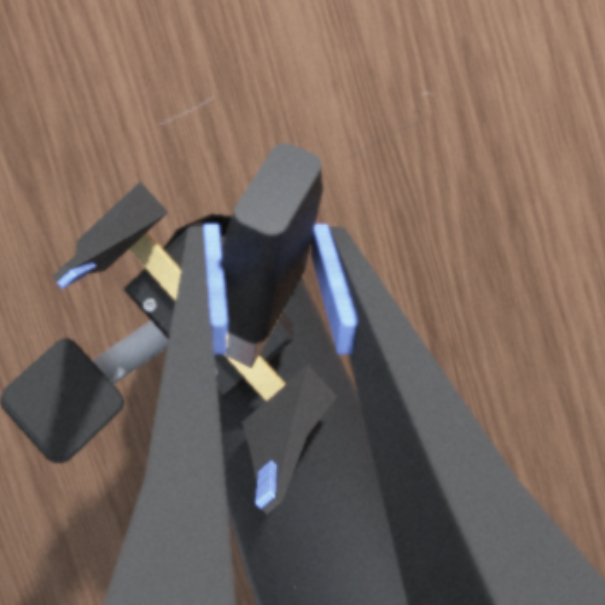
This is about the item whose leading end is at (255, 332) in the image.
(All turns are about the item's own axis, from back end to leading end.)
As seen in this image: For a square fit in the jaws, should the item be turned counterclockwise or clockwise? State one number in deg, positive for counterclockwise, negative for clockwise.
+29
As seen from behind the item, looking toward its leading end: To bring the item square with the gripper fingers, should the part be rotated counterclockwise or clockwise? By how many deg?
29 degrees counterclockwise
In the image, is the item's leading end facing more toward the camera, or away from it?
Away
